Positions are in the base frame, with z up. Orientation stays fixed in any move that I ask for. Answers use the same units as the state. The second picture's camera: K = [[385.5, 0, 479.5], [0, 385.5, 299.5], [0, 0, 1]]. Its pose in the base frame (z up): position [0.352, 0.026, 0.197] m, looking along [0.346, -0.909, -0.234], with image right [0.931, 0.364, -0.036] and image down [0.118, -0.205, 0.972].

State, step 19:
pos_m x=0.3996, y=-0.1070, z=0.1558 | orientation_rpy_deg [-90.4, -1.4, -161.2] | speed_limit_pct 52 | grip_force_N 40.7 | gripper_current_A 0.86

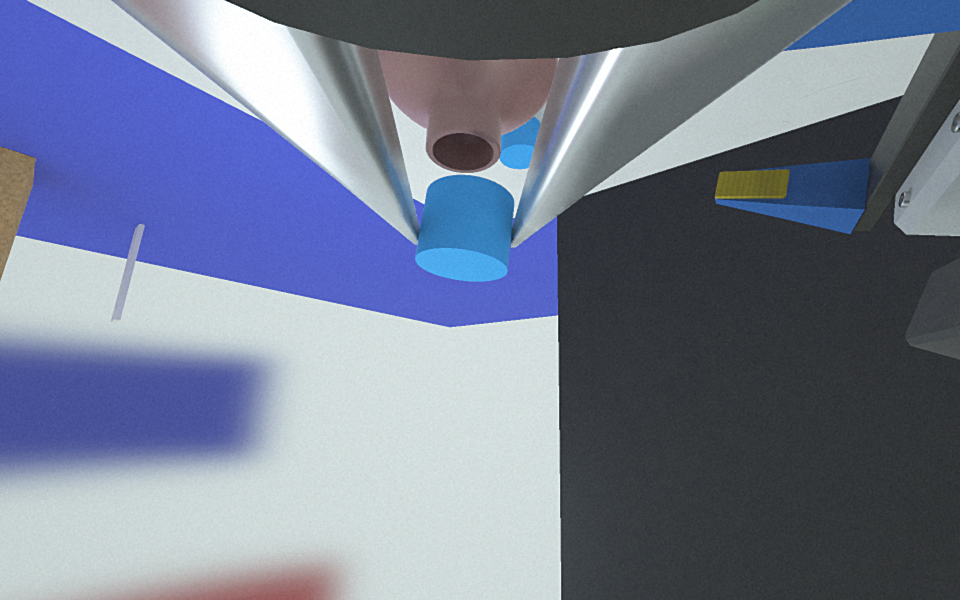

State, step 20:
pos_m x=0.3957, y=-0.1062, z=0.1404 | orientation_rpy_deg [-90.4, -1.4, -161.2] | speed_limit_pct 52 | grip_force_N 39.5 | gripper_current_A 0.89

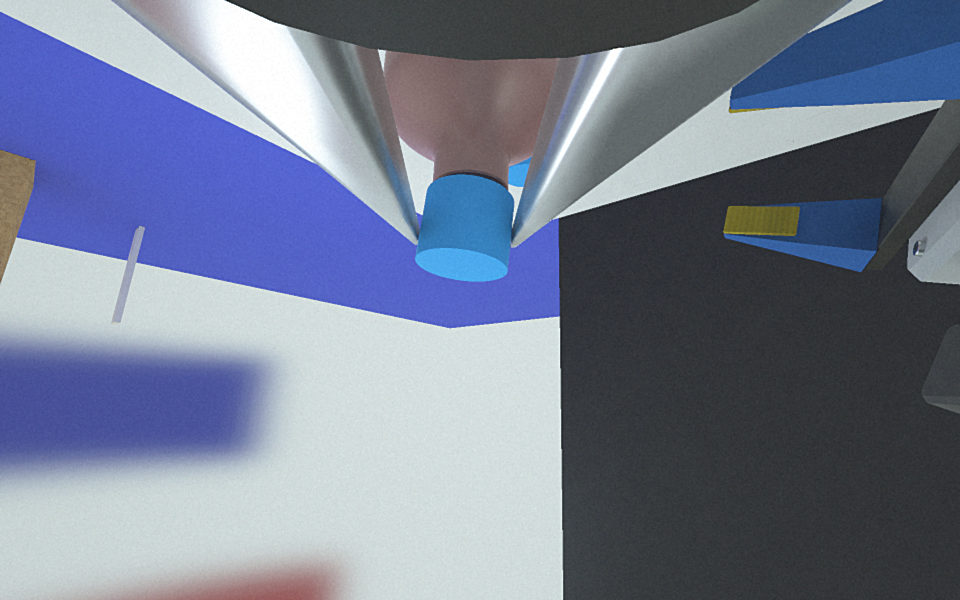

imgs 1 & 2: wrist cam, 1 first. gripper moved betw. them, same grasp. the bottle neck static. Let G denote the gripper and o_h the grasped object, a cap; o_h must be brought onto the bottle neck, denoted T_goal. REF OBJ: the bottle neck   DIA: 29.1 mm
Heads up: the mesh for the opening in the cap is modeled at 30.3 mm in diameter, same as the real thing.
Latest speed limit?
52%
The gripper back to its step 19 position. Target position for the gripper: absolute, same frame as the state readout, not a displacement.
x=0.3996, y=-0.1070, z=0.1558
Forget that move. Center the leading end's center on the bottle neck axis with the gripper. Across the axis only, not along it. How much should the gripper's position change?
x=-0.0003, y=0.0001, z=0.0000
